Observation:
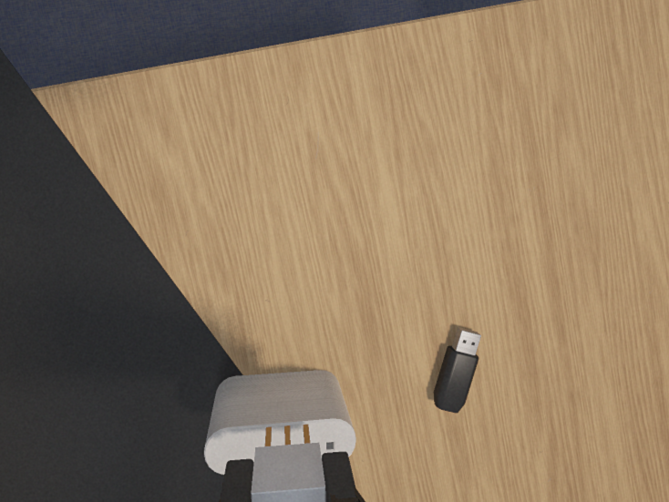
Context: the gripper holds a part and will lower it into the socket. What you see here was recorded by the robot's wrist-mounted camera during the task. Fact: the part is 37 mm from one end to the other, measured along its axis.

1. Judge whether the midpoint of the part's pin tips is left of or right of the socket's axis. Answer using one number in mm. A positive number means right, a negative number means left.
-9.8
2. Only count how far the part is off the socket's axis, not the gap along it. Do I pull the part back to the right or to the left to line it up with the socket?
right
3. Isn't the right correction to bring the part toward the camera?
No
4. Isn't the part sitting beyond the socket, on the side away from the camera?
No
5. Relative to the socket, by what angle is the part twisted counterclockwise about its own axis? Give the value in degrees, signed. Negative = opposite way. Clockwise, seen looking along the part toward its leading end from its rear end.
+1
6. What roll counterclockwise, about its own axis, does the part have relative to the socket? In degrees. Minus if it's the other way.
+1
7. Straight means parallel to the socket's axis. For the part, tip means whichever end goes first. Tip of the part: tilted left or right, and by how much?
Right by 2°
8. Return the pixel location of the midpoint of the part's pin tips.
[287, 428]
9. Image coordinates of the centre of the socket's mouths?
[312, 448]
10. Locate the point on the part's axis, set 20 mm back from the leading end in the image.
[288, 464]
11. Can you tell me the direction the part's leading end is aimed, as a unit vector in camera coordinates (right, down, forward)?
[-0.06, -0.01, 1.00]
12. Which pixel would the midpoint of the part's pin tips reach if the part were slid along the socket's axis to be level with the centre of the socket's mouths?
[286, 423]
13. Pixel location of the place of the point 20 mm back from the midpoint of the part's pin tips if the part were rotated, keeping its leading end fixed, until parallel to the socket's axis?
[290, 466]
